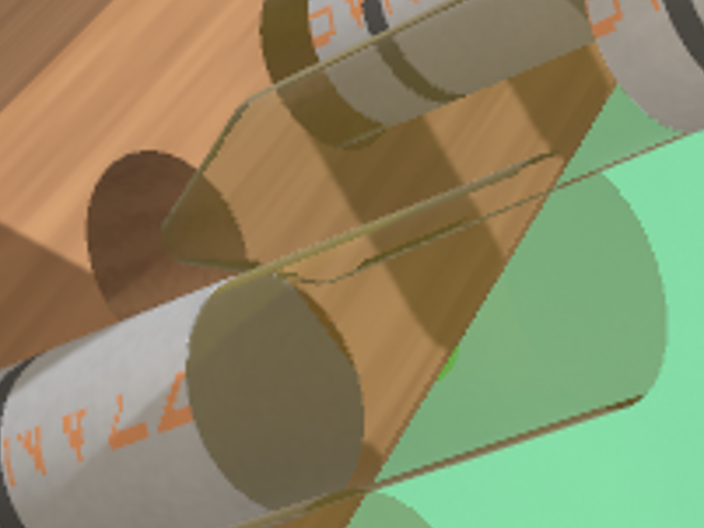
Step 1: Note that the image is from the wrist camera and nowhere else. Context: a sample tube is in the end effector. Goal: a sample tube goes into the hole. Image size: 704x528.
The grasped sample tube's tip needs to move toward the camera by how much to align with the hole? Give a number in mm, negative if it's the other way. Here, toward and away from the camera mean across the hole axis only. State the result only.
-1
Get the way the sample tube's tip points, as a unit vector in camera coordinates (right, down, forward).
[-0.78, 0.35, 0.52]
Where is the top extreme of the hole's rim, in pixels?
(129, 153)
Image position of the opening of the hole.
(170, 253)
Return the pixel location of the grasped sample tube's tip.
(180, 239)
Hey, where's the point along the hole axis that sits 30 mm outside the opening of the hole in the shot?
(521, 108)
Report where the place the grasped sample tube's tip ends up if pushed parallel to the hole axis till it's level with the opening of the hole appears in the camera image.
(160, 248)
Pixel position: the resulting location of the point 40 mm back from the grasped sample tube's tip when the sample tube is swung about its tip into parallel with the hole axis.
(669, 36)
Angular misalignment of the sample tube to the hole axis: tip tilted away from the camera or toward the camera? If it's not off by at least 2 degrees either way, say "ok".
away
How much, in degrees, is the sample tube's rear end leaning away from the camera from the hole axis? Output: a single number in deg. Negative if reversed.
-3.5
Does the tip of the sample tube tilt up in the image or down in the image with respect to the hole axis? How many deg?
down, 1.1 degrees
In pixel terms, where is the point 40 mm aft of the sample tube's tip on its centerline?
(642, 31)
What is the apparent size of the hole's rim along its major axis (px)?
216 px
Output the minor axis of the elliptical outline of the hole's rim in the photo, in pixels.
152 px
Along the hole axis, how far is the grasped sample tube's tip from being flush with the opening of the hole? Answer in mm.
2 mm
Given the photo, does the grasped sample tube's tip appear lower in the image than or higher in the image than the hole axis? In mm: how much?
higher, 1 mm
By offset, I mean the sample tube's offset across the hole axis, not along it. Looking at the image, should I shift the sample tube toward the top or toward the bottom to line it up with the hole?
Shift it toward the bottom of the image.
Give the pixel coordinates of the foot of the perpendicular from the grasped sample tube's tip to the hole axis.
(190, 245)
